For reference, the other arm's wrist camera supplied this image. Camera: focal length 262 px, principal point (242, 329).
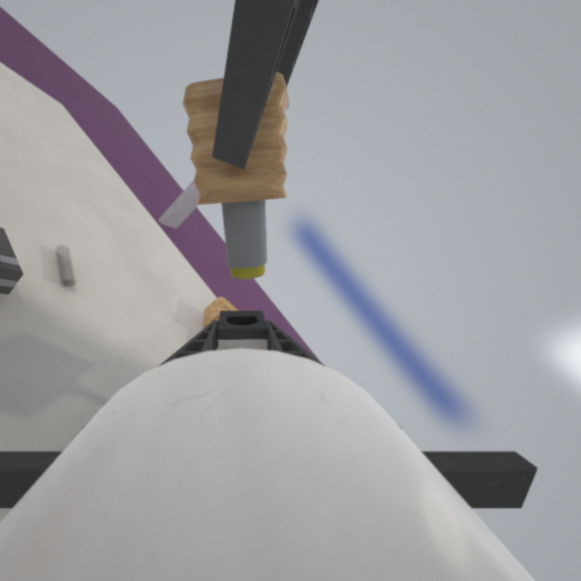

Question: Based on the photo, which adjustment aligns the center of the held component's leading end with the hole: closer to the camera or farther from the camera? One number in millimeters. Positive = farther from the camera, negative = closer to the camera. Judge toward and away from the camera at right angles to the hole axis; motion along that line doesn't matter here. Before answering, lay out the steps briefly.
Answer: Tip at (248, 274), hole at (242, 318)
Gap along the axis ≈ 29.8 mm
Pushed straight in, it lands at (247, 323)
Its miss has a component of 4.9 px closer to the camera
Scale that way ≈ 0.63 px/mm
Offset = 4.9 / 0.63 = 7.8 mm
Answer: +7.8
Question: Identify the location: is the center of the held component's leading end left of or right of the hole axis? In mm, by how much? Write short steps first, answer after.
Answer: Tip at (248, 274), hole at (242, 318)
Gap along the axis ≈ 29.8 mm
Pushed straight in, it lands at (247, 323)
Its miss has a component of 5.4 px right
Scale that way ≈ 1.62 px/mm
Offset = 5.4 / 1.62 = 3.3 mm
Answer: 3.3 mm right
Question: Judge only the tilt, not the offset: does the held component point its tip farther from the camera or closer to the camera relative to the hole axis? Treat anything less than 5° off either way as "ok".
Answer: ok
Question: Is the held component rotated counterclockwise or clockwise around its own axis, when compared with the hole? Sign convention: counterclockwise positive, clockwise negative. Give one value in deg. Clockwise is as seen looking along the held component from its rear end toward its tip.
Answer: -10
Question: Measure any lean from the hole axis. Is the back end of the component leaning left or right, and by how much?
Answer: Left, 4°
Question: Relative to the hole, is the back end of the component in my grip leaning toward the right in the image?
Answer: No
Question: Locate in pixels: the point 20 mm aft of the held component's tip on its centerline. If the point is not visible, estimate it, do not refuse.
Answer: (245, 236)
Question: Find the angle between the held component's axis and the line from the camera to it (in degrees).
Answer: 74
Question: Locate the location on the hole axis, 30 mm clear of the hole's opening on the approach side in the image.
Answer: (242, 270)
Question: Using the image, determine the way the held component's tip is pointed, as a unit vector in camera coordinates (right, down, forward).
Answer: [0.07, 0.88, 0.46]
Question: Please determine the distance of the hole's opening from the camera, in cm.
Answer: 16.5 cm
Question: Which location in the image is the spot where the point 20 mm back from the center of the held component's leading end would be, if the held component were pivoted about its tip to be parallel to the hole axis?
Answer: (248, 236)
